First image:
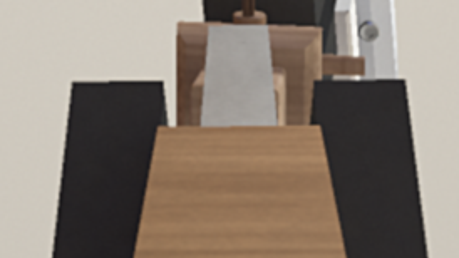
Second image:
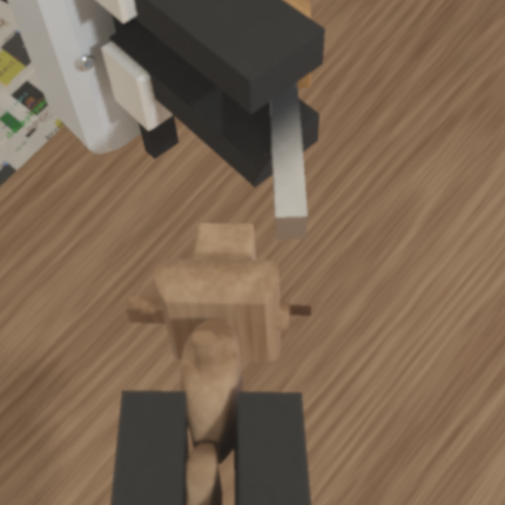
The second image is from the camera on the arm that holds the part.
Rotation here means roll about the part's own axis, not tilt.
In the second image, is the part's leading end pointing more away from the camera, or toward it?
away
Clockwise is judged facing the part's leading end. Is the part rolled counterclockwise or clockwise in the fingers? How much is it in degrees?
clockwise, 5 deg
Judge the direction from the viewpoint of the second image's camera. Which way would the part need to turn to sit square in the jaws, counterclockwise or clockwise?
clockwise
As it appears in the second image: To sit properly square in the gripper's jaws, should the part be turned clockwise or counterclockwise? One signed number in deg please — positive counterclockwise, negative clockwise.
-5
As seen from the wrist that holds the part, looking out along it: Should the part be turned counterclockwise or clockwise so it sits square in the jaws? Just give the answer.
clockwise
